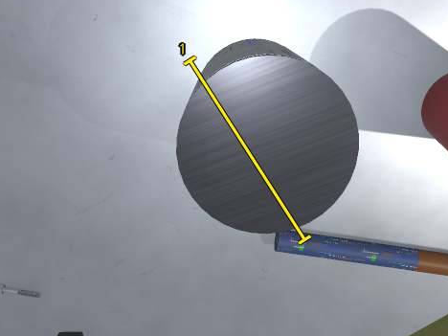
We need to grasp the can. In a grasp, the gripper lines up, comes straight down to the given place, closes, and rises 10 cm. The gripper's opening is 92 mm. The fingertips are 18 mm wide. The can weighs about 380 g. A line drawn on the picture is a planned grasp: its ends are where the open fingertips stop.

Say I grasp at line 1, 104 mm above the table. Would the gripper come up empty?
No.
